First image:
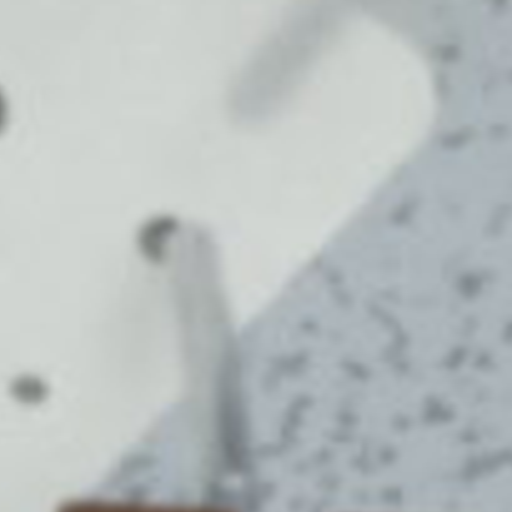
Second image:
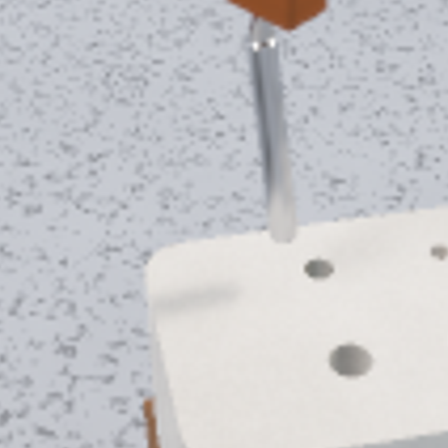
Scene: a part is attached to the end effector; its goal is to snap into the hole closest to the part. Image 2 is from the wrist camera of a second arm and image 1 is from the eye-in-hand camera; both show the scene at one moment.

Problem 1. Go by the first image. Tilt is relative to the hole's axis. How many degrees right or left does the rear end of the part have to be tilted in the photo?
8.7° left.

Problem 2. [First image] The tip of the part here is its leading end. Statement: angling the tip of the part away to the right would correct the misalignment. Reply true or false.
true

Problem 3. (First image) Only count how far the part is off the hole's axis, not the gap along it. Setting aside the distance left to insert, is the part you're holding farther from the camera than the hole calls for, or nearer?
Nearer

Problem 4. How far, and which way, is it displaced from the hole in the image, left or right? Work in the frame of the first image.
1.9 mm right

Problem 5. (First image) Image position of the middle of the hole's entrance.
(164, 240)

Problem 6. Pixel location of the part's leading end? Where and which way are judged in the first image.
(190, 242)

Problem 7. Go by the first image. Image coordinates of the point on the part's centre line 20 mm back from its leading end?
(217, 412)

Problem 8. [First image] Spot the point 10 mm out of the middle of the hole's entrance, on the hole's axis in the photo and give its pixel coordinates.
(153, 315)

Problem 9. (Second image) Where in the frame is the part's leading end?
(284, 236)

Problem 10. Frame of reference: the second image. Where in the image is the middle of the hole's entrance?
(318, 269)

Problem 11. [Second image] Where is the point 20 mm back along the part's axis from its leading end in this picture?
(269, 105)

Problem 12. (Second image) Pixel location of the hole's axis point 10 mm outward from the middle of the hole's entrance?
(321, 213)

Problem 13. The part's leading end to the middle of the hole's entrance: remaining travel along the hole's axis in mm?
7.5 mm

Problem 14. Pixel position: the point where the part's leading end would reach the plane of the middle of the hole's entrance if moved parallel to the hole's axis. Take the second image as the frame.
(283, 278)

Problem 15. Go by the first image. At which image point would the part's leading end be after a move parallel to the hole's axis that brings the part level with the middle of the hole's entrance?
(198, 187)
